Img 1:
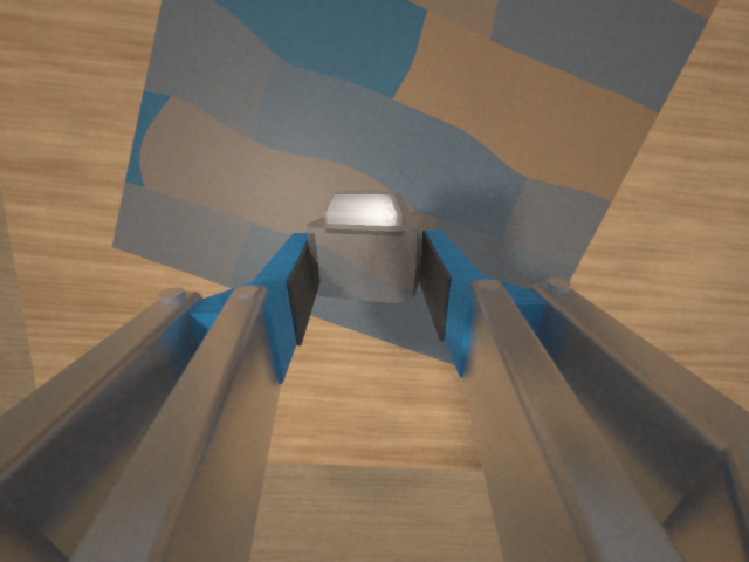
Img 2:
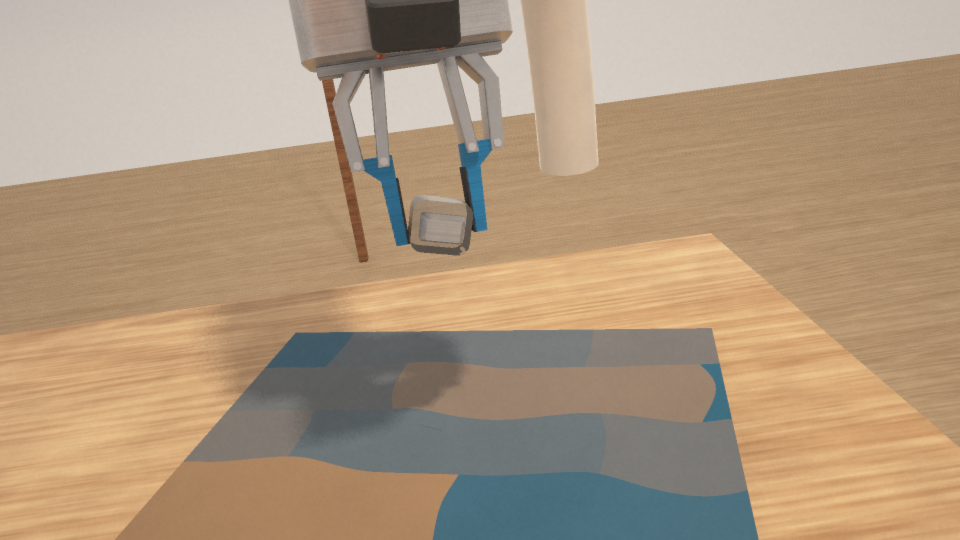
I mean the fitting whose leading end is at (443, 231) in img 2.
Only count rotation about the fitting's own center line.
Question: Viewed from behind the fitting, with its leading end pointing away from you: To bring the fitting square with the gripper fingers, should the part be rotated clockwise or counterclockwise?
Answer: clockwise

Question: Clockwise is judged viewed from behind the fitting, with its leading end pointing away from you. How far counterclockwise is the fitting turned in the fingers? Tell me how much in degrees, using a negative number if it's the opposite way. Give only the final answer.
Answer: 16

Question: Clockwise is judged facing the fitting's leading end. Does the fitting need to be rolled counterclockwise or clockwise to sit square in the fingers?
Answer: counterclockwise

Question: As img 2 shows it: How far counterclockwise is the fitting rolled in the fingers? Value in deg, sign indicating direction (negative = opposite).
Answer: -16
